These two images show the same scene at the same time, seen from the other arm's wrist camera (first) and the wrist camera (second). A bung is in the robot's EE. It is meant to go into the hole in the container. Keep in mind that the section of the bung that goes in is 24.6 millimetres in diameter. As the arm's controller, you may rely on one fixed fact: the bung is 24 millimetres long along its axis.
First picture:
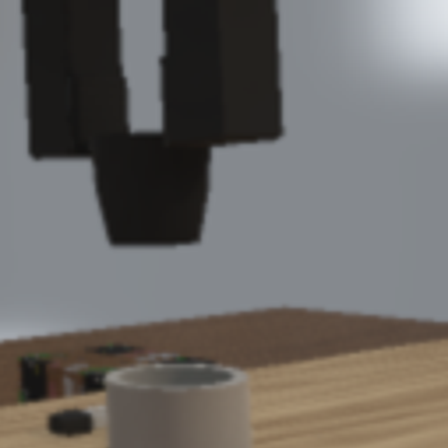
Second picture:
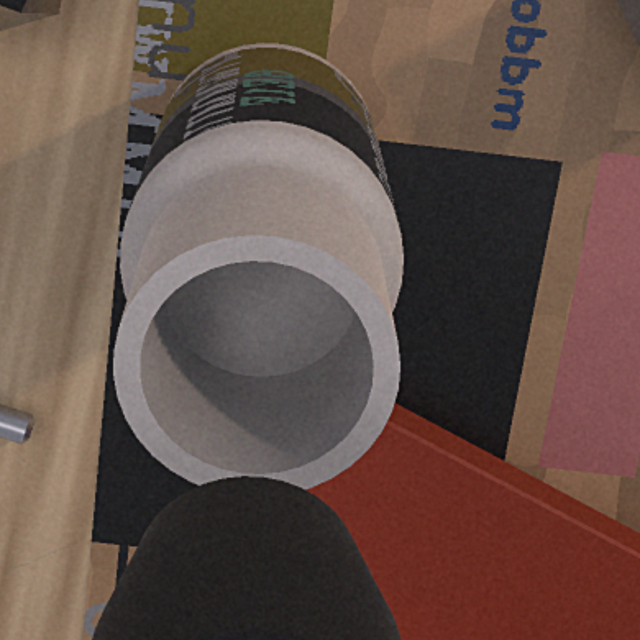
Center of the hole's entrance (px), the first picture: (175, 375)
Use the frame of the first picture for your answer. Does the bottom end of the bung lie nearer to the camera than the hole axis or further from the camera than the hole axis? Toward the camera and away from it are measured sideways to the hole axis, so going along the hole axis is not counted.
Nearer
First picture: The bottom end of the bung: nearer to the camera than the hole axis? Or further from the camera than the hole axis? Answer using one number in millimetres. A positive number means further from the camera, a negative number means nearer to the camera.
-3.7
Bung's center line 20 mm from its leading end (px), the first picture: (150, 153)
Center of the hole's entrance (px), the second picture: (256, 370)
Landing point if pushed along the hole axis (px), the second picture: (255, 411)
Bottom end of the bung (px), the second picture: (247, 574)
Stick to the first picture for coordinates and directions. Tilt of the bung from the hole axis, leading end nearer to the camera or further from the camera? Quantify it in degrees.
Further, 2°
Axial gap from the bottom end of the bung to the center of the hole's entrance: 30.2 mm
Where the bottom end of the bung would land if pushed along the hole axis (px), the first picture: (160, 379)
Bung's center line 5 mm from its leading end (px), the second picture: (247, 610)
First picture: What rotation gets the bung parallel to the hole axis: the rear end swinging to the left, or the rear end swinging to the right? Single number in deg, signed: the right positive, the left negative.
0
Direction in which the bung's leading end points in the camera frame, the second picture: [-0.01, -0.31, 0.95]
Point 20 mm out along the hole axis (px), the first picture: (171, 287)
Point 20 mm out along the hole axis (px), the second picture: (252, 464)
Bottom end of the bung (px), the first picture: (154, 243)
